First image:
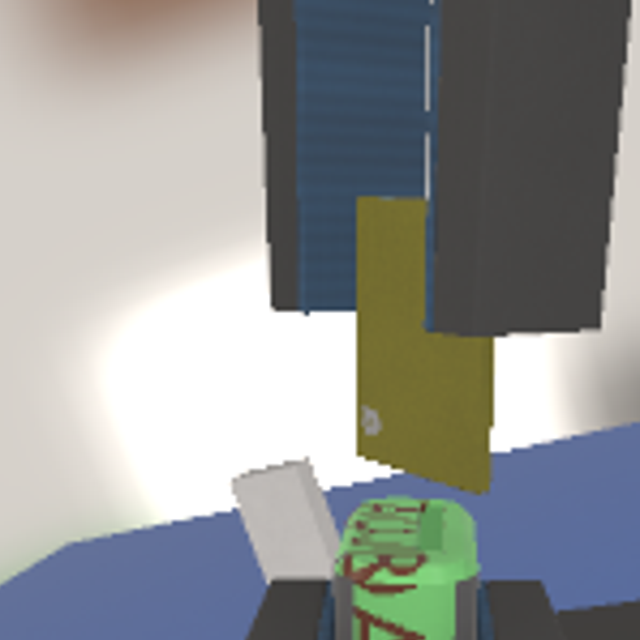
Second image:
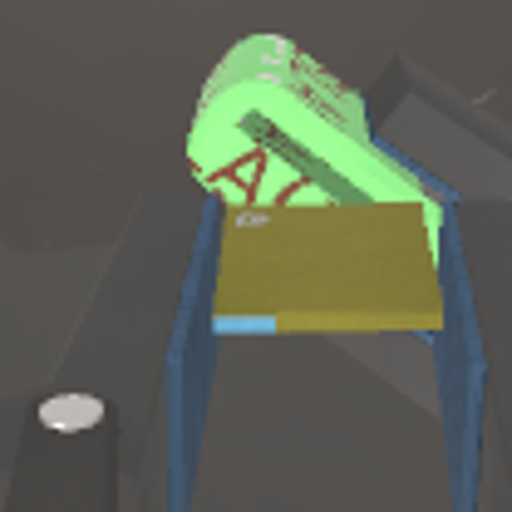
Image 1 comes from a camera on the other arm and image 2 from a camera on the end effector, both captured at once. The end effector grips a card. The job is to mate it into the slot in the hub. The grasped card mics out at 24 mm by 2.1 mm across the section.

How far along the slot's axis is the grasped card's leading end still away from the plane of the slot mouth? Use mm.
7 mm

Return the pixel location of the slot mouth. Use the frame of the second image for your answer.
(322, 176)

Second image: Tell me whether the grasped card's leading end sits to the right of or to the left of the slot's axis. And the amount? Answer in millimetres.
0 mm

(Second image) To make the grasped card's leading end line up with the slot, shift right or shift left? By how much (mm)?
0 mm

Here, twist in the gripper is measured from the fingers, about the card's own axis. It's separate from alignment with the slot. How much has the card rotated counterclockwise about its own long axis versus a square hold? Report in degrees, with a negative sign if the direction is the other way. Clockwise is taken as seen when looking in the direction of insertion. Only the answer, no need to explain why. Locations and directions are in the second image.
+2

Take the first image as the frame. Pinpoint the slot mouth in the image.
(431, 524)

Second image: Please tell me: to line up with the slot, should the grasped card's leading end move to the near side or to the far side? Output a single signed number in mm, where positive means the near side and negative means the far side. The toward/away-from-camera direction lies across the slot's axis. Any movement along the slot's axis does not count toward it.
+2

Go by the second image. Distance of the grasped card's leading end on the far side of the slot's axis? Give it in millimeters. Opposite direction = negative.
+2

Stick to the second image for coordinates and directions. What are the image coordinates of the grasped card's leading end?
(324, 210)

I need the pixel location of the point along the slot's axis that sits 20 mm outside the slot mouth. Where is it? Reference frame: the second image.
(321, 233)

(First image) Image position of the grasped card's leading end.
(419, 474)

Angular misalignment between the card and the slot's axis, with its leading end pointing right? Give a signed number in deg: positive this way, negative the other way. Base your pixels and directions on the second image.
-1

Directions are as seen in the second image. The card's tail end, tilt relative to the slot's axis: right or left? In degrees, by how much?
1° right

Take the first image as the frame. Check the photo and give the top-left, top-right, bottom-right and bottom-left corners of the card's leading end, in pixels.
(356, 457), (369, 456), (490, 492), (476, 495)

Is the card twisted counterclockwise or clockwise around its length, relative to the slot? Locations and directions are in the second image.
Counterclockwise

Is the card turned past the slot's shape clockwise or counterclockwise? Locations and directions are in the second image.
counterclockwise

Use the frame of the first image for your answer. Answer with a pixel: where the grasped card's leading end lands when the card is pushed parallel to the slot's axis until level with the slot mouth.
(418, 527)

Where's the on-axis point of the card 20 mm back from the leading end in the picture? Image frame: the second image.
(327, 276)

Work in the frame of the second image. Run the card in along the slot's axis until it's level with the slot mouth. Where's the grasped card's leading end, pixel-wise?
(324, 192)

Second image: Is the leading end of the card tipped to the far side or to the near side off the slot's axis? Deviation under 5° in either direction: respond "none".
none

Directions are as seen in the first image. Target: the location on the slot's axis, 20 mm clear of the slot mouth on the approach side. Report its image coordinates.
(434, 363)

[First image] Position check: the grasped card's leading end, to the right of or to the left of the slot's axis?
Left

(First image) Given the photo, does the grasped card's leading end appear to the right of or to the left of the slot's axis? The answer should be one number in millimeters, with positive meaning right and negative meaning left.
-2
